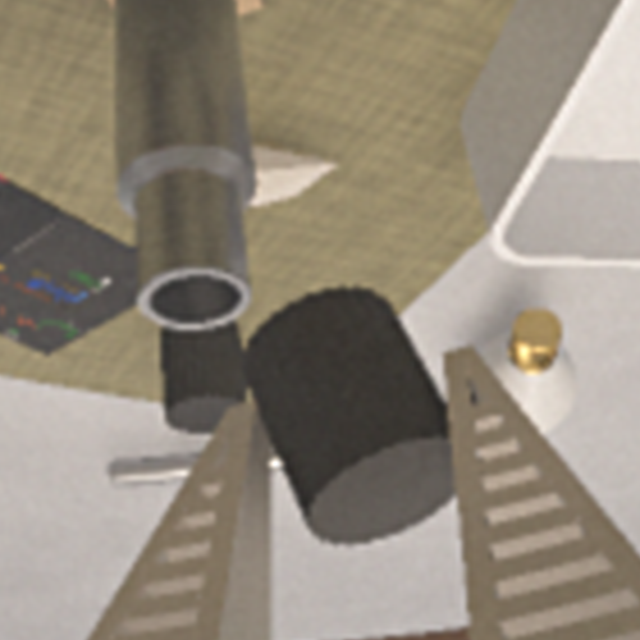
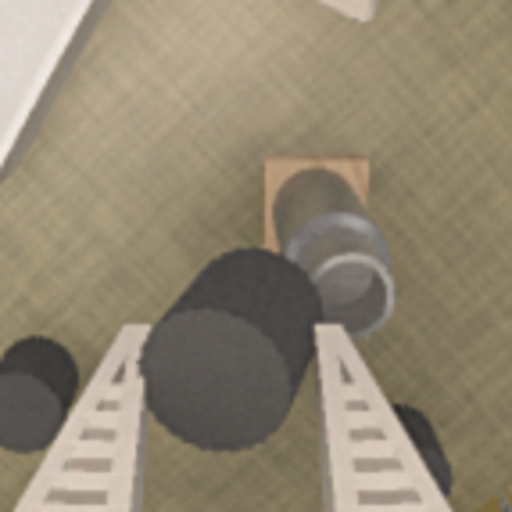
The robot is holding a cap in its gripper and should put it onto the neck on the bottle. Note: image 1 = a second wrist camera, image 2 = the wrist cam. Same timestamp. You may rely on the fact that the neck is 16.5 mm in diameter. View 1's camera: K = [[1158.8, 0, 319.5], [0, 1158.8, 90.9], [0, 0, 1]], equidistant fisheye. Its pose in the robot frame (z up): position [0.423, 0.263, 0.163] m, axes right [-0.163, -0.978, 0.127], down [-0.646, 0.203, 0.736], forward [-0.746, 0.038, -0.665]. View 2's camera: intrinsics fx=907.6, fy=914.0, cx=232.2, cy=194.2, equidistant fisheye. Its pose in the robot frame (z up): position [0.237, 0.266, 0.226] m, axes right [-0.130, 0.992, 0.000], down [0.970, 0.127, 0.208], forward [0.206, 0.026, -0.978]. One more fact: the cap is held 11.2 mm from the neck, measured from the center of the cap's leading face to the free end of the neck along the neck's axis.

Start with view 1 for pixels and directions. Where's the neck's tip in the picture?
(195, 300)
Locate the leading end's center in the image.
(319, 344)
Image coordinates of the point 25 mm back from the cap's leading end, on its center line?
(390, 489)
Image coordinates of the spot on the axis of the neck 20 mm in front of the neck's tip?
(205, 425)
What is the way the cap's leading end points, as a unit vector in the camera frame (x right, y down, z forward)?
[-0.35, -0.59, 0.73]
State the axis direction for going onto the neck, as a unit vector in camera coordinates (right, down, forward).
[-0.13, -0.74, 0.67]
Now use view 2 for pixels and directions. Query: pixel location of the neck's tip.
(349, 298)
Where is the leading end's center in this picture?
(256, 311)
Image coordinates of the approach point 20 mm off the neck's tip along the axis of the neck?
(365, 338)
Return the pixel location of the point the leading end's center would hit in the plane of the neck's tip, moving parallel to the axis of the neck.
(255, 290)
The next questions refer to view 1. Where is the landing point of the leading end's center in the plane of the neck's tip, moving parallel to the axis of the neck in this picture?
(309, 275)
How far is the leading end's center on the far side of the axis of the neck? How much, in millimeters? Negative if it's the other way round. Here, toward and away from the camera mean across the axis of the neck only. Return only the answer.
-3
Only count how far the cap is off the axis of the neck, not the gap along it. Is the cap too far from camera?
No
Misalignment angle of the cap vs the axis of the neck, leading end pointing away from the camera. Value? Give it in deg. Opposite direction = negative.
9
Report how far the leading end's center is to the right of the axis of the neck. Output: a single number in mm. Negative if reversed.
17
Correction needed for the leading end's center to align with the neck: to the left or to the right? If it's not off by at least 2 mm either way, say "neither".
Left
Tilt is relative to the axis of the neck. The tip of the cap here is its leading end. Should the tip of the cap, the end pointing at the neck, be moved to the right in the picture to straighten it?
Yes
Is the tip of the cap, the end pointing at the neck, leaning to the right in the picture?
No
